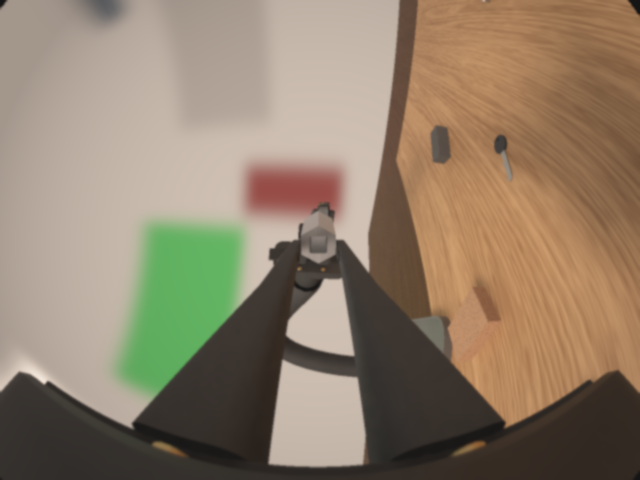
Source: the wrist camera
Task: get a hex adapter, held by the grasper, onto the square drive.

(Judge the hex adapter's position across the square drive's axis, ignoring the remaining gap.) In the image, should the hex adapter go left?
No
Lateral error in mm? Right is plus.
-1.9 mm
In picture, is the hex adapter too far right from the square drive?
No
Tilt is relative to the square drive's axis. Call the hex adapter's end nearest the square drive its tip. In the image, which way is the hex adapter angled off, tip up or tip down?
Tip up
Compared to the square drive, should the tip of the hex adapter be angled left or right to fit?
Right.
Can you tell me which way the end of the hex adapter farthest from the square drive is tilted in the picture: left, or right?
Right
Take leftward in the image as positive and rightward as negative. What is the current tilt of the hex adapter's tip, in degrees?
2°
